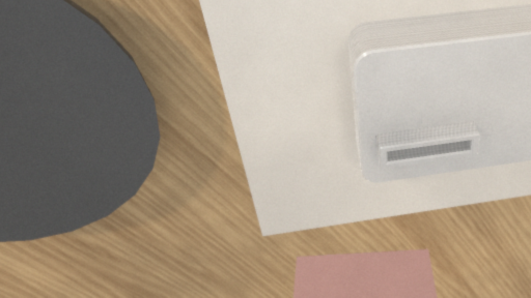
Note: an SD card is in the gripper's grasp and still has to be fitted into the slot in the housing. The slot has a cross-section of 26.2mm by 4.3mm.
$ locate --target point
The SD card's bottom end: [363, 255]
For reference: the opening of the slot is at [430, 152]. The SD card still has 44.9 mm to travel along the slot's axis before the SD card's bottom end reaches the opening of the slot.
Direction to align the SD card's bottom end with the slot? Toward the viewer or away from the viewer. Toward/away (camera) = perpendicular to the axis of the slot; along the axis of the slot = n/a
Away
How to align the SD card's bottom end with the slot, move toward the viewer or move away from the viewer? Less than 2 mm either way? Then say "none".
Away
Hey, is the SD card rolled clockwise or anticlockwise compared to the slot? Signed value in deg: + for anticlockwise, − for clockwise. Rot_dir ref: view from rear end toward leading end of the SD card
-3
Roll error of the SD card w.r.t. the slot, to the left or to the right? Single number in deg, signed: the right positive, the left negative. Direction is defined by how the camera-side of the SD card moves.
+3
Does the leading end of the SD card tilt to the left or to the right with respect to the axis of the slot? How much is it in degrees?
Right, 5°
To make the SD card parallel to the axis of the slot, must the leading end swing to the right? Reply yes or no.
No
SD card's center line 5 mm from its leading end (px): [364, 282]
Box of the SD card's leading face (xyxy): [296, 248, 428, 262]
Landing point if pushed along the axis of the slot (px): [341, 98]
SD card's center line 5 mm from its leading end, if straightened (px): [366, 282]
